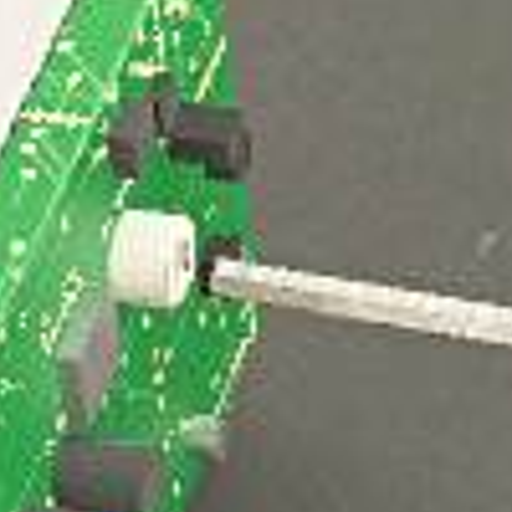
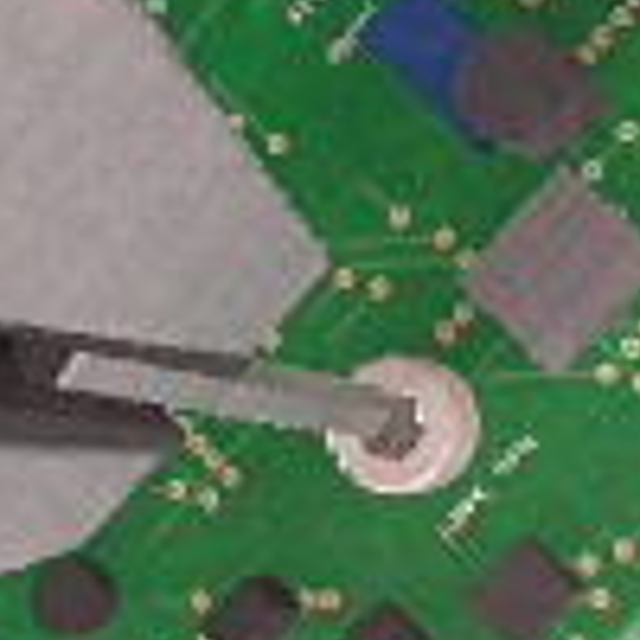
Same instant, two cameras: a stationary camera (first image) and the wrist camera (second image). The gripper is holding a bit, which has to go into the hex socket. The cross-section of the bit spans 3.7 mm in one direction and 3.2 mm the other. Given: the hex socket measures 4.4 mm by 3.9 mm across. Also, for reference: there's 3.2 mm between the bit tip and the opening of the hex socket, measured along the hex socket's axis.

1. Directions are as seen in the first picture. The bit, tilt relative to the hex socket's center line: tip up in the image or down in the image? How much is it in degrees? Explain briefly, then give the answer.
Tip at (216, 276)
20 mm back along its center line: (424, 312)
If it were straight, that would be at (427, 305)
The difference has a component of 8.1 px down in the image
At about 10.86 px/mm, that's 8.1 / 10.86 = 0.7 mm
Its back end leans asin(0.7 / 20) = 2° that way, so its tip points up in the image
So: Up, 2°
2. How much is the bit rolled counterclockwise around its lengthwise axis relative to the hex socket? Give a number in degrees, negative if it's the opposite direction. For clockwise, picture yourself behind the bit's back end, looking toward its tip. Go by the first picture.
+8
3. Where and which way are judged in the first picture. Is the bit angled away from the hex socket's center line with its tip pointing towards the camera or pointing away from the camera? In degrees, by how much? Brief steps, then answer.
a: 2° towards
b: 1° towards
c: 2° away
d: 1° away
If it were straight, the bit would be seen about 74° from end-on
It's seen about 72° from end-on
Its back end leans 74 - 72 = 2° towards the camera, so its tip points away from the camera
So: c
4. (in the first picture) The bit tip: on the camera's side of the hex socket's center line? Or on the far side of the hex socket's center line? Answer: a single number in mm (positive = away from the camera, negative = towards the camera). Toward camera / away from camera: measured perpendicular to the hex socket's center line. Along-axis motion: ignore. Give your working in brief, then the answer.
The first picture: tip at (216, 276), hex socket at (181, 263)
The second picture: tip at (362, 411), hex socket at (389, 424)
Let g be the gap along the axis, d the offset away from the first picture's camera, and s the offset downward in the first picture
s ≈ 0.8 mm
In the first picture it looks 3.3 mm out along the axis: 0.96 g + 0.28 d = 3.3
In the second picture it looks 1.7 mm out along the axis: 0.3 g + 0.95 d + 0.06 s = 1.7
Solving: g = 3.2 mm, d = 0.7 mm
So: +0.7
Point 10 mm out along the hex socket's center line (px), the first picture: (287, 277)
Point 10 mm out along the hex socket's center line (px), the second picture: (338, 422)
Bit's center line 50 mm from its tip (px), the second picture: (65, 352)
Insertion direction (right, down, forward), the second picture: [0.38, -0.04, 0.92]
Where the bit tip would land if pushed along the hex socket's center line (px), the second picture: (378, 411)
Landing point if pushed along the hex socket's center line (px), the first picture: (182, 272)
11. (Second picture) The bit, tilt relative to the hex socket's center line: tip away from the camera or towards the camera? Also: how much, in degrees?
Away, 2°
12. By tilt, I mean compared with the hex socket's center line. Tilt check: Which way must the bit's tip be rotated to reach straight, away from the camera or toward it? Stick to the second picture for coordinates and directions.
The tip must be rotated 2° toward the camera.
